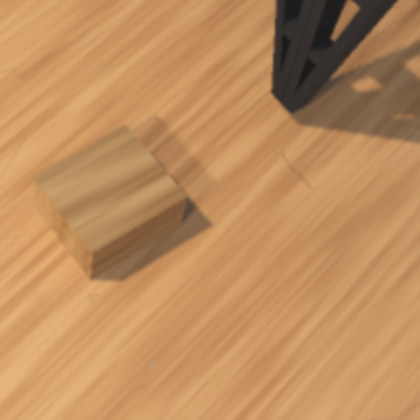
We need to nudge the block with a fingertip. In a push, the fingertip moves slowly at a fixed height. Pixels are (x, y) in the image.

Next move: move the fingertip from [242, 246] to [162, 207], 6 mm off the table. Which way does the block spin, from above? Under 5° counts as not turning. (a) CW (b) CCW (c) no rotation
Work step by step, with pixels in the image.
In the image, it goes mostly left.
The center of mass is at [107, 201].
The push's line passes above the center of mass.
Pushing left, above the center of mass, turns it counterclockwise.
Answer: b
